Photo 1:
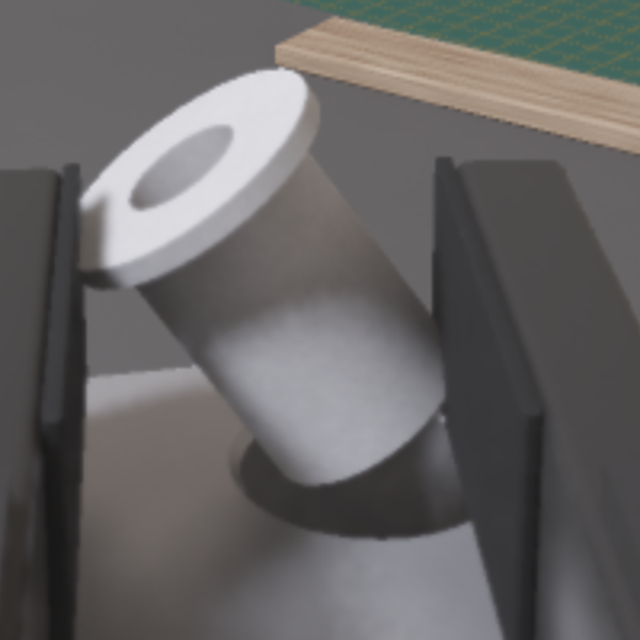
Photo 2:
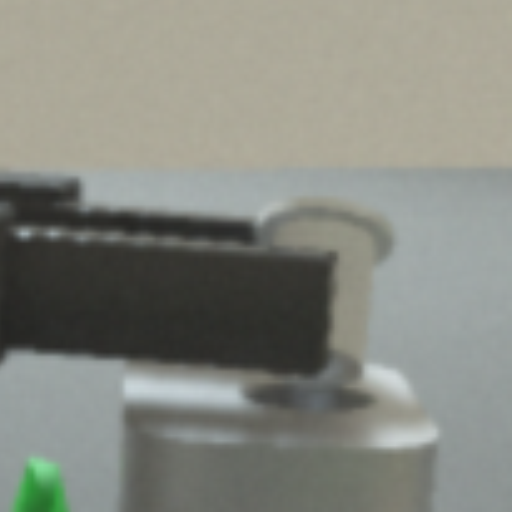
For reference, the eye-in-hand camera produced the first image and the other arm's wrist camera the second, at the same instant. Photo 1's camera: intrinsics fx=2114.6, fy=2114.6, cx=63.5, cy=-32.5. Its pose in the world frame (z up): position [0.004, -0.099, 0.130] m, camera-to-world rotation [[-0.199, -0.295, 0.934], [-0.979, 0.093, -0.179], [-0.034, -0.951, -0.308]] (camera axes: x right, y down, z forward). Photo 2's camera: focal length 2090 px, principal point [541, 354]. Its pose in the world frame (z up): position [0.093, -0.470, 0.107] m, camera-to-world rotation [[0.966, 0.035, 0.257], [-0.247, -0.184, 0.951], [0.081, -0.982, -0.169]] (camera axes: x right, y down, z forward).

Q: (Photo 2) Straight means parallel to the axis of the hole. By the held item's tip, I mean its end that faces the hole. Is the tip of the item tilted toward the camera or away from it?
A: toward
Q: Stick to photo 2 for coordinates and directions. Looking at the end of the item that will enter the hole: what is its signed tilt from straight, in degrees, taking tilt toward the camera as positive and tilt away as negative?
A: 34°
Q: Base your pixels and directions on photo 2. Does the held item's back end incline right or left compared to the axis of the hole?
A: right
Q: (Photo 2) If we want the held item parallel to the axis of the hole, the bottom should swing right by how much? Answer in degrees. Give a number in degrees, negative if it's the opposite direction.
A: 2
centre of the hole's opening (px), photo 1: [367, 461]
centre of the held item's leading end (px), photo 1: [365, 405]
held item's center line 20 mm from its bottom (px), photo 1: [217, 214]
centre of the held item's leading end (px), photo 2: [311, 366]
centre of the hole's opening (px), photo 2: [308, 396]
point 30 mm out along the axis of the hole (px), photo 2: [320, 209]
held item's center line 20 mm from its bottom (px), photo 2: [323, 255]
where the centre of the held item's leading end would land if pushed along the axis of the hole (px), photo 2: [309, 396]
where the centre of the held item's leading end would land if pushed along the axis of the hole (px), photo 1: [364, 460]
